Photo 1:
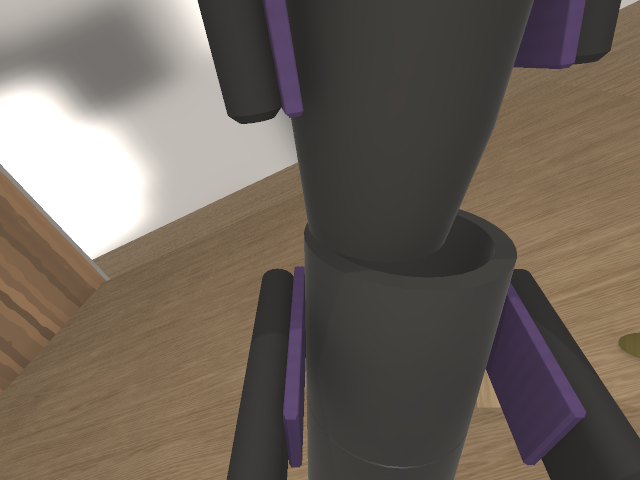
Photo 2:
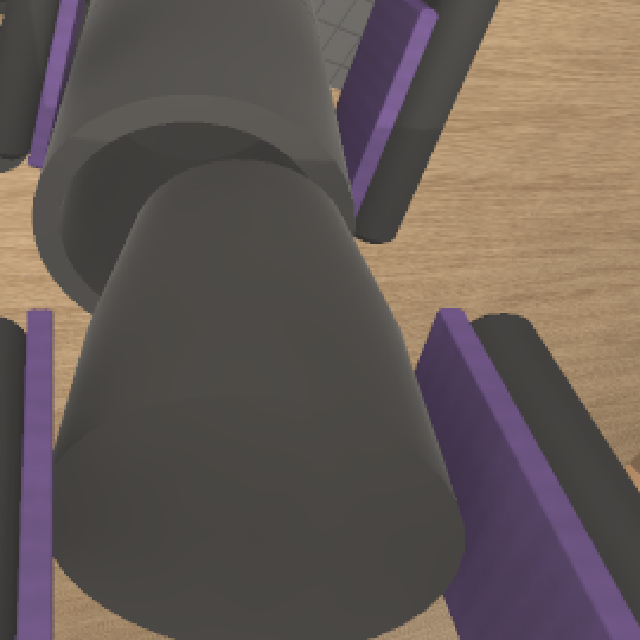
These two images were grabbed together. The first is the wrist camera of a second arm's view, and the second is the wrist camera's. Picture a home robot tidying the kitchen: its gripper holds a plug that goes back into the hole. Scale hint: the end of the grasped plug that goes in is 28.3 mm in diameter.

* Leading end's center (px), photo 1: [375, 224]
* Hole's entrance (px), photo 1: [405, 232]
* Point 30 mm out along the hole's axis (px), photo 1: [429, 32]
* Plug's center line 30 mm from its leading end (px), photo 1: [400, 15]
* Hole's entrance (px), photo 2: [188, 234]
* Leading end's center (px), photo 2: [236, 250]
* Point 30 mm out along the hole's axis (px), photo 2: [176, 464]
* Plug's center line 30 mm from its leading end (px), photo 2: [240, 477]
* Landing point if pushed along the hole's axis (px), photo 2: [236, 241]
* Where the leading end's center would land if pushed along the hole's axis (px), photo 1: [375, 233]
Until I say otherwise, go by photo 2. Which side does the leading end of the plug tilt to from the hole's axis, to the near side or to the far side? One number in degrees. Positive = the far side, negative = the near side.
4
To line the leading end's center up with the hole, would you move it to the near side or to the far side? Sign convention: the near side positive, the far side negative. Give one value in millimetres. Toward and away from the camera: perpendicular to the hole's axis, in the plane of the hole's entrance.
1
